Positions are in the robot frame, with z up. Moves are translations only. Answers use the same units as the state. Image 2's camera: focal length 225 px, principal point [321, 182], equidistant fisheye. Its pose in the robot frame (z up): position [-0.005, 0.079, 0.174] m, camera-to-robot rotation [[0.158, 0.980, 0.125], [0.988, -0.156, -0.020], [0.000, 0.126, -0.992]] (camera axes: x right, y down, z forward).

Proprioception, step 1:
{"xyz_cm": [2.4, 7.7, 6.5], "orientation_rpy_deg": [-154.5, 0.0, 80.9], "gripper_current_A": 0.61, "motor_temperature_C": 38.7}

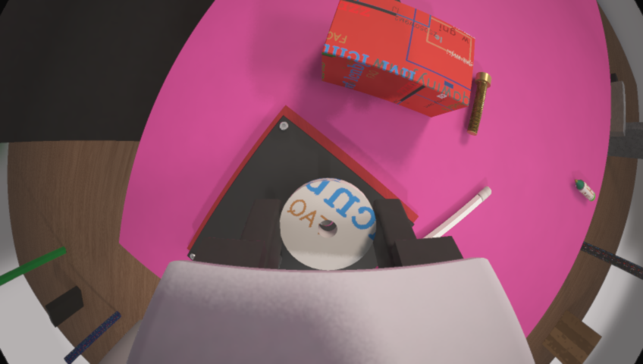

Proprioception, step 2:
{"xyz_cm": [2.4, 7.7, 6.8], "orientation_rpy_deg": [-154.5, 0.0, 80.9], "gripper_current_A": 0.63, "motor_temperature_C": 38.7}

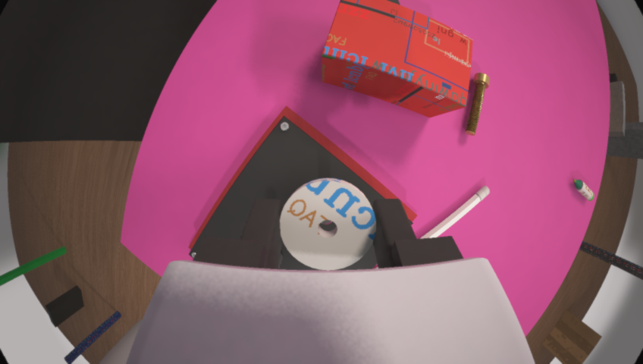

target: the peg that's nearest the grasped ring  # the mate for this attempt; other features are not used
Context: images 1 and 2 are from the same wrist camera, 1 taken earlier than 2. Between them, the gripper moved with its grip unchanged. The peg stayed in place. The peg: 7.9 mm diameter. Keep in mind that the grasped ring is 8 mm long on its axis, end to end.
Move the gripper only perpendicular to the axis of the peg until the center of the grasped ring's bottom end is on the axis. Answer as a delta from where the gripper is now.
[-0.1, -0.1, 0.0]

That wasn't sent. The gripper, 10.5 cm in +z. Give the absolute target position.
[2.4, 7.7, 17.3]

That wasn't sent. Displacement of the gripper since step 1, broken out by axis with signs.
[0.0, 0.0, 0.3]
